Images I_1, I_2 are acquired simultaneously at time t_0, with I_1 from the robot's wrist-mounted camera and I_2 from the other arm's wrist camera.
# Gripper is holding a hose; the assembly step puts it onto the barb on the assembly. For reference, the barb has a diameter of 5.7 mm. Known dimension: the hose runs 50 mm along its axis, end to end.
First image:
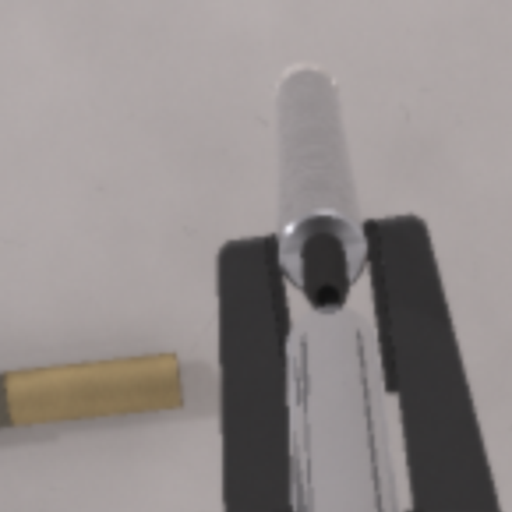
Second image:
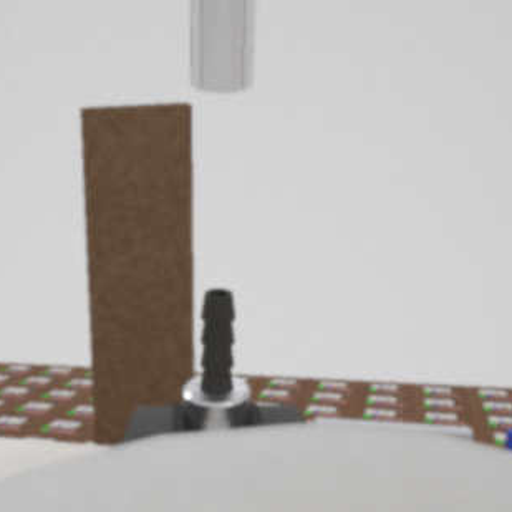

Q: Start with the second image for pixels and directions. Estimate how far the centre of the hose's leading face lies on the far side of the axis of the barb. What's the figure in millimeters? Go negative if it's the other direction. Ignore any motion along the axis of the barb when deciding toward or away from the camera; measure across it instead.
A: 4.9

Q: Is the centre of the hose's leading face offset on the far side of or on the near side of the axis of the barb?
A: Far side

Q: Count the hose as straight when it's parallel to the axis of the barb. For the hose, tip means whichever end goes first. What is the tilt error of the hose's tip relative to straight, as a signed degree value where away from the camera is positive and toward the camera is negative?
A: +8°

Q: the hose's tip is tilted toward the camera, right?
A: no
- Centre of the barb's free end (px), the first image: [327, 296]
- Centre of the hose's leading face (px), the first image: [331, 345]
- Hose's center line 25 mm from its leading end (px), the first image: [343, 483]
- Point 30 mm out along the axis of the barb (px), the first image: [337, 390]
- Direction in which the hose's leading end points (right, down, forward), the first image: [-0.01, -0.55, 0.84]
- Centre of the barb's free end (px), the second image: [218, 293]
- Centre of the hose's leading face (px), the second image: [221, 84]
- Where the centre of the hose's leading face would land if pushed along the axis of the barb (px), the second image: [217, 282]
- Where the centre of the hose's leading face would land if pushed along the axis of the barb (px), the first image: [322, 256]

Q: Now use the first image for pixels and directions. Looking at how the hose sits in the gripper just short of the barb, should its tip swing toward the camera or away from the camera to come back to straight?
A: Its tip should swing 8° away from the camera.
